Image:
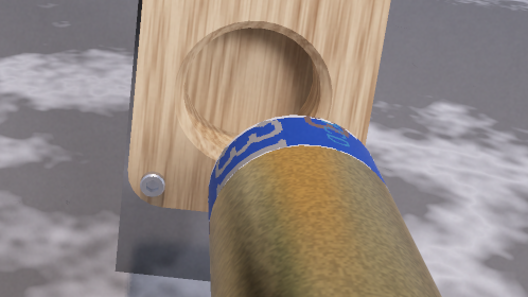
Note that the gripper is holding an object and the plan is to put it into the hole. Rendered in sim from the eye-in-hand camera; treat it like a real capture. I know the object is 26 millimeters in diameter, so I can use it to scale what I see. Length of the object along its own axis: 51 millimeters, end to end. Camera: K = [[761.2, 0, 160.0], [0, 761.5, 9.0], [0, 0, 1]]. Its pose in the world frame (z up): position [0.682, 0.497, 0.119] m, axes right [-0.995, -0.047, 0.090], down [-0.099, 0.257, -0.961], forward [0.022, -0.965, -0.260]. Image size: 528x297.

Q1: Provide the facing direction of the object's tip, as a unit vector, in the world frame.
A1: [0.00, -1.00, 0.00]
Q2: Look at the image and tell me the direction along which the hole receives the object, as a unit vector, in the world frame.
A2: [0.00, -1.00, 0.00]
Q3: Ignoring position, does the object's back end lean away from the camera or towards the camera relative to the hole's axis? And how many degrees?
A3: 0°
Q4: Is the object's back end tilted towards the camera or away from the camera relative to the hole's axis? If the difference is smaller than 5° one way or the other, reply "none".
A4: none
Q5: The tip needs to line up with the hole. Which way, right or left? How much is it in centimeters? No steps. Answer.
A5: 0.34 cm left
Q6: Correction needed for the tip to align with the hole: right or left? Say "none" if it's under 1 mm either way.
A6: Left
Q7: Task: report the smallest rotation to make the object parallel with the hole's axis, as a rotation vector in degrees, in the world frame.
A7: [0, 0, 0]
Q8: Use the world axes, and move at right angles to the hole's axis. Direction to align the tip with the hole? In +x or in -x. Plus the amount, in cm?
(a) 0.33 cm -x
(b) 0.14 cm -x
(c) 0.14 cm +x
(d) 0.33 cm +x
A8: d
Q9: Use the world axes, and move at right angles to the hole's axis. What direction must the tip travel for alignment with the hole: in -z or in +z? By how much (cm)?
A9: 0.07 cm -z
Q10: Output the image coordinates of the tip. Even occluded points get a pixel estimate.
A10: (293, 193)
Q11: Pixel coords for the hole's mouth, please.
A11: (252, 96)
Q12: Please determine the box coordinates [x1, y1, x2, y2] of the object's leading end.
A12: [208, 114, 380, 268]
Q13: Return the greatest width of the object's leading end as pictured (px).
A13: 172
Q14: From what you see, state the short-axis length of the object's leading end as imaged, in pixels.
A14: 153
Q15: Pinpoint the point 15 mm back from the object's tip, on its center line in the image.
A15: (307, 249)
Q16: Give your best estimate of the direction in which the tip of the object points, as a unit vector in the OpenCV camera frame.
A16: [0.05, -0.26, 0.96]
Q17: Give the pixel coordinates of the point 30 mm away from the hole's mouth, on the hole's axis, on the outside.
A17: (265, 163)
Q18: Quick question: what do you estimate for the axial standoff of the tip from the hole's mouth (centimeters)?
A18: 4.07
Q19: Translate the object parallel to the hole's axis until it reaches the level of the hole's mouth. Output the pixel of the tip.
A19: (269, 95)
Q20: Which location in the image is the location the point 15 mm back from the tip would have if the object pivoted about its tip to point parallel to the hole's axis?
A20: (307, 249)
